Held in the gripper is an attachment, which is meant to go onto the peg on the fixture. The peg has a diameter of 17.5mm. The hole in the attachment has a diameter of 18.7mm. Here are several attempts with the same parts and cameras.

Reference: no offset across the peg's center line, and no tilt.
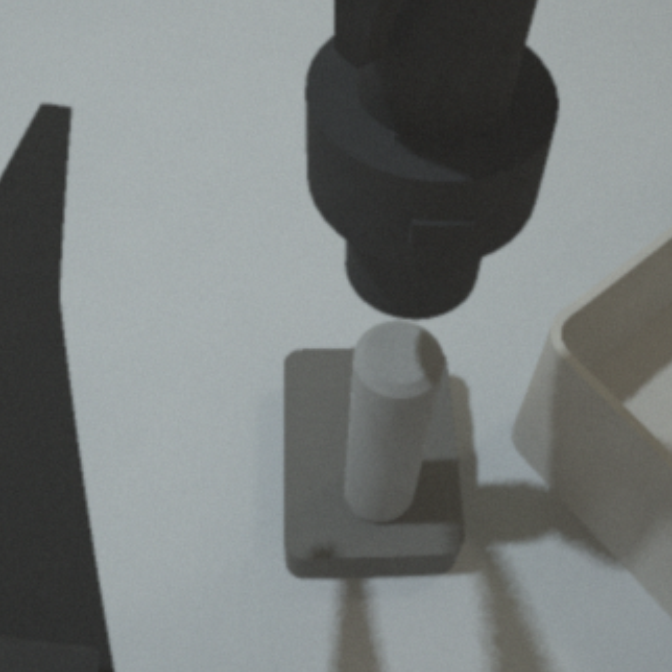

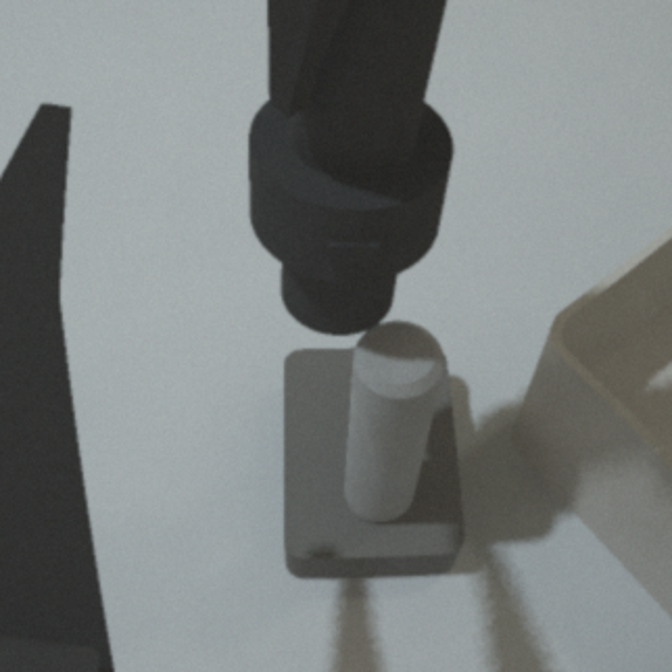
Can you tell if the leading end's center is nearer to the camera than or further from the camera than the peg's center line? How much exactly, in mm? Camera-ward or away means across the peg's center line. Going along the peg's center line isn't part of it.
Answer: further, 12.1 mm
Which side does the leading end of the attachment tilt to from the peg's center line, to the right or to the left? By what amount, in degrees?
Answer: left, 2°
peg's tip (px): [399, 353]

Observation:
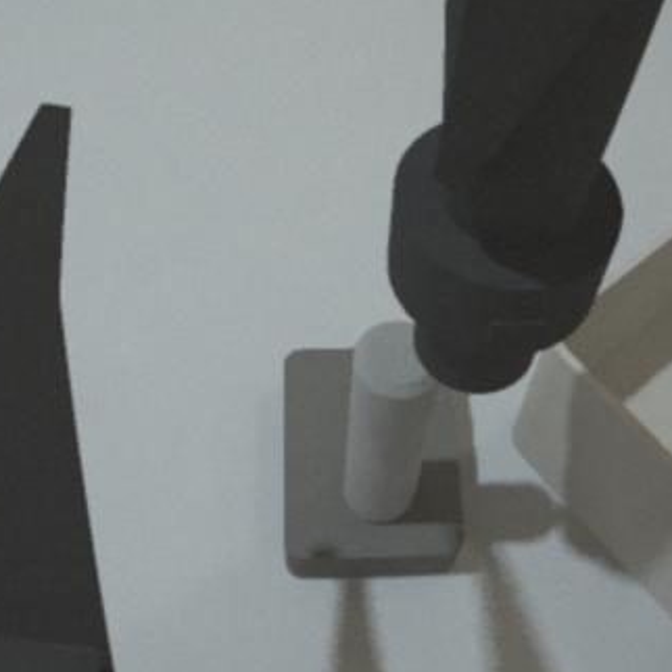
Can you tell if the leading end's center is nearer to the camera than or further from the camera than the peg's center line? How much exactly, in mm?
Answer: nearer, 1.2 mm
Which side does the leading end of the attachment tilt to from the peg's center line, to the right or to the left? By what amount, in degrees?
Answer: 0°
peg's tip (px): [399, 353]

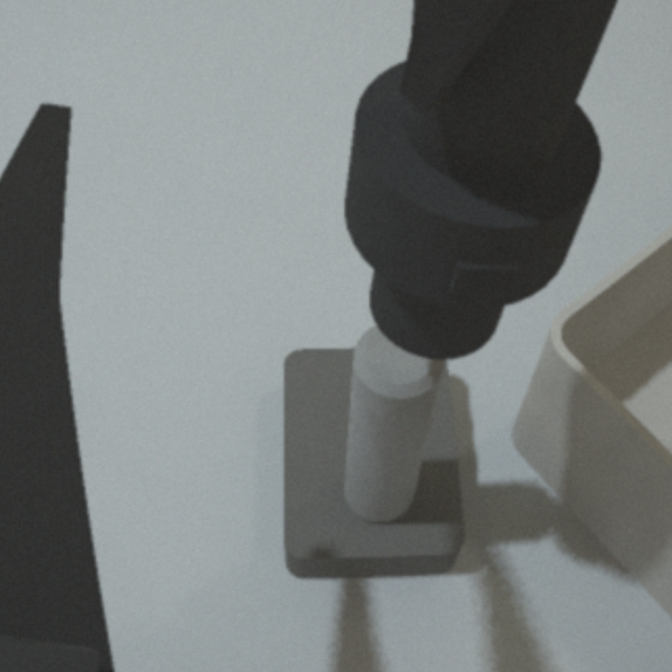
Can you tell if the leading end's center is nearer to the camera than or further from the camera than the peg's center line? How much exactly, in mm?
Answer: nearer, 4.1 mm
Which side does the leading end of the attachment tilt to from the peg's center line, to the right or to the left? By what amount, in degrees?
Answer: left, 3°
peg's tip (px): [399, 353]

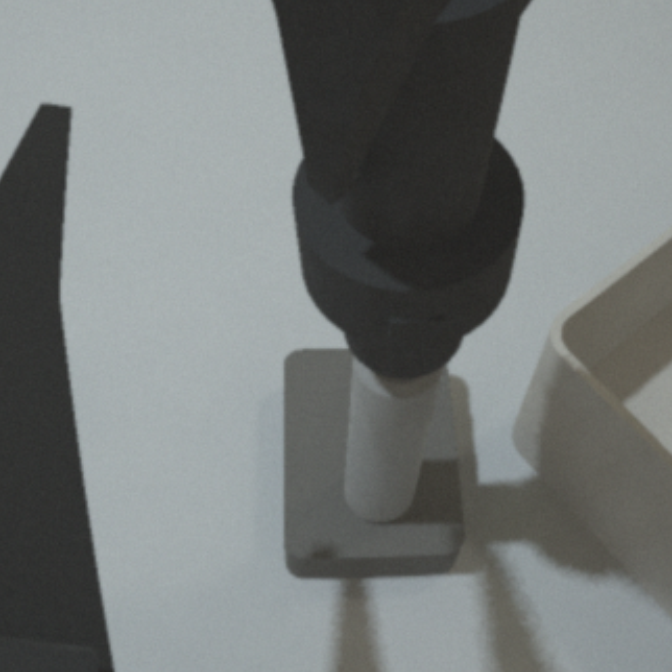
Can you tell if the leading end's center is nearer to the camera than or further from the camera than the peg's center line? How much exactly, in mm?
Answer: further, 0.1 mm
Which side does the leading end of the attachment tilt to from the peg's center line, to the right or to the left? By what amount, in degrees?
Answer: right, 3°
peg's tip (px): [399, 353]

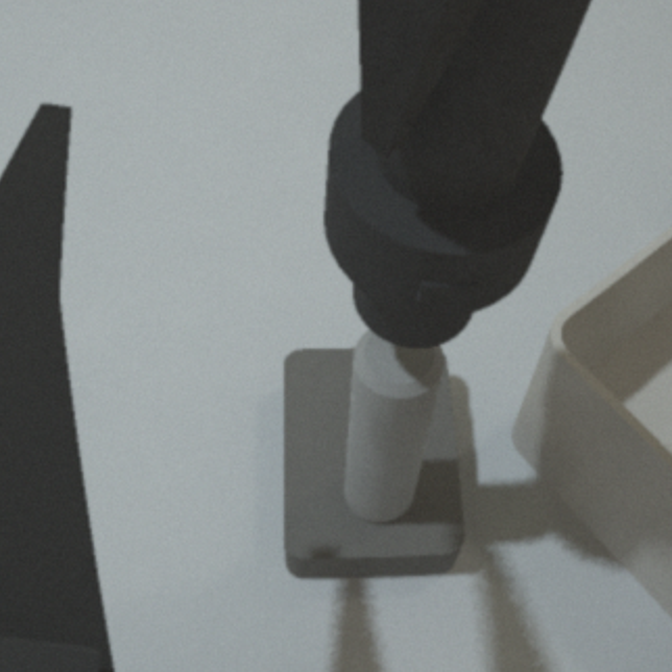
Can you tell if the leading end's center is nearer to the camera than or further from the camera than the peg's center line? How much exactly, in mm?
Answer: further, 3.2 mm
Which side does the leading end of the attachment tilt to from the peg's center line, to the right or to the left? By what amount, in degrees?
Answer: left, 3°
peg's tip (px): [399, 353]

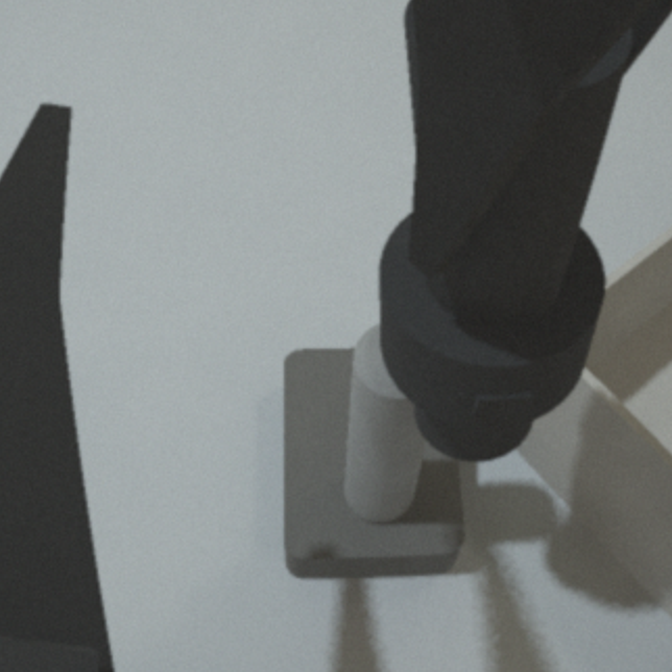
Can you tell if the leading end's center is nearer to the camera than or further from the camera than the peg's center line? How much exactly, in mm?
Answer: nearer, 9.2 mm
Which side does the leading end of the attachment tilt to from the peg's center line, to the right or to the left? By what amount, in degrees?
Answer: right, 4°
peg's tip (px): [399, 353]

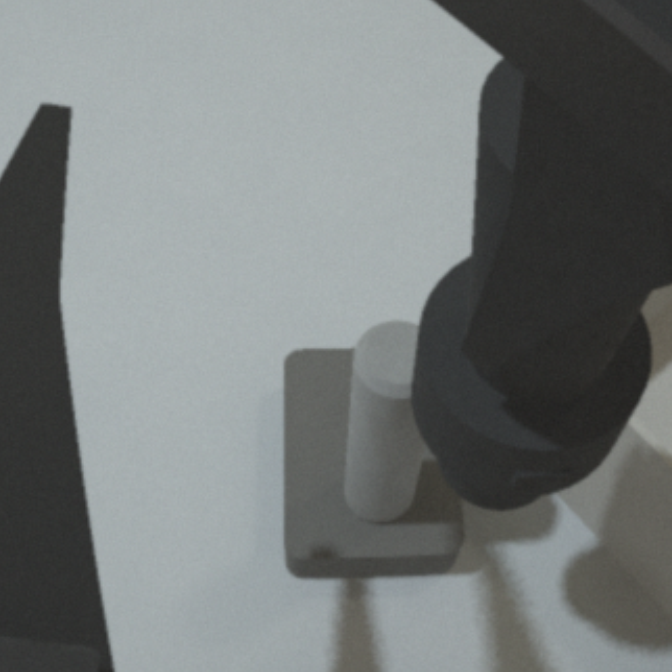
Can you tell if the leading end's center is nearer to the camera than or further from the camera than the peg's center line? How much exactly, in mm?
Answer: nearer, 16.2 mm
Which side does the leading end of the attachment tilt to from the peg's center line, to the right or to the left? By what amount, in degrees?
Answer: right, 1°
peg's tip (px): [399, 353]
